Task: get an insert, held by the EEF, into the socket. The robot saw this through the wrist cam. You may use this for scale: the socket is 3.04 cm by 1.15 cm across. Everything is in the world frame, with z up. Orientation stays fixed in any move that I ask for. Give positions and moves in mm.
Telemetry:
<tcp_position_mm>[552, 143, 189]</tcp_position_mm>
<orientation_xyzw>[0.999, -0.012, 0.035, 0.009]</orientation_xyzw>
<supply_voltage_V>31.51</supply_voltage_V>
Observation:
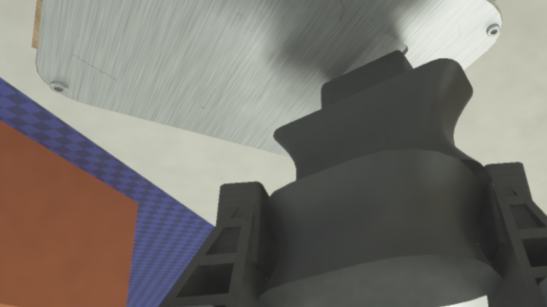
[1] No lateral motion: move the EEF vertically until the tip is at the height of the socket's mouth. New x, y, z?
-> [552, 143, 186]
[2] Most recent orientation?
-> [0.999, -0.012, 0.035, 0.009]
